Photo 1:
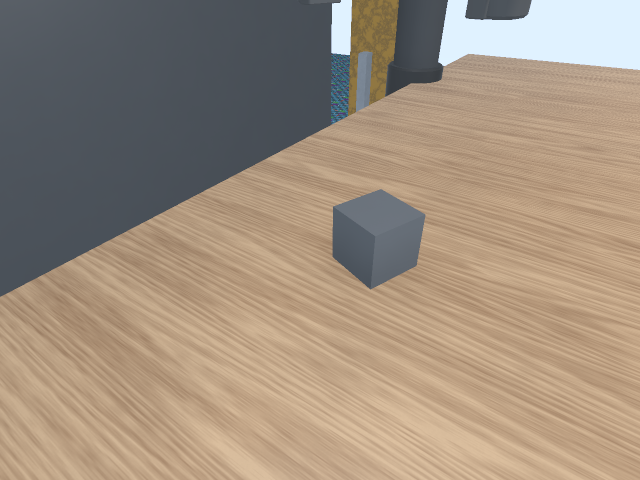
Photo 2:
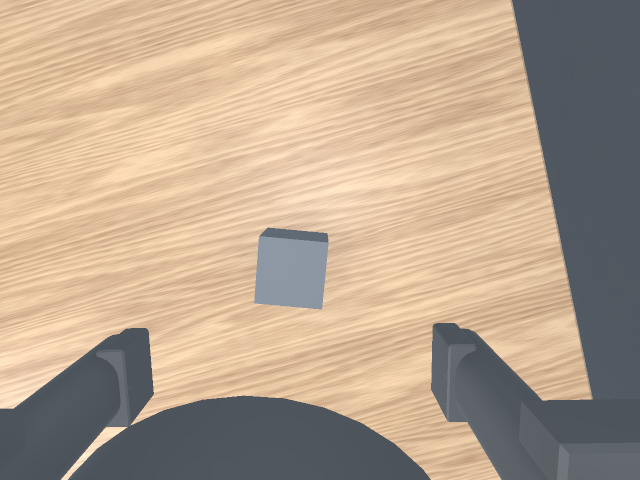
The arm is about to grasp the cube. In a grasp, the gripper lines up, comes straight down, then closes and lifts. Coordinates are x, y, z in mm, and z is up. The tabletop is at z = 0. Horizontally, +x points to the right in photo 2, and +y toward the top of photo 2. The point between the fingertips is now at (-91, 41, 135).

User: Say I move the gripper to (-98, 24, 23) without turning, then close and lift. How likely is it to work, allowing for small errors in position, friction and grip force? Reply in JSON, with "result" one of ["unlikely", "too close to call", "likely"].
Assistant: {"result": "likely"}
